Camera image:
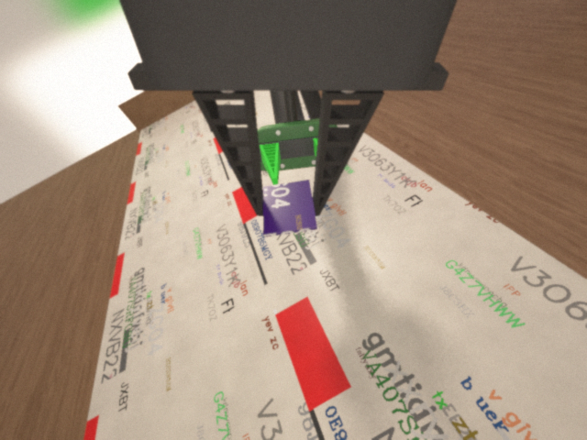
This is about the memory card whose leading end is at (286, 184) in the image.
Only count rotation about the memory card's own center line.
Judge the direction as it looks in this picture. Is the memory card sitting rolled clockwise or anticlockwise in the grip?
anticlockwise
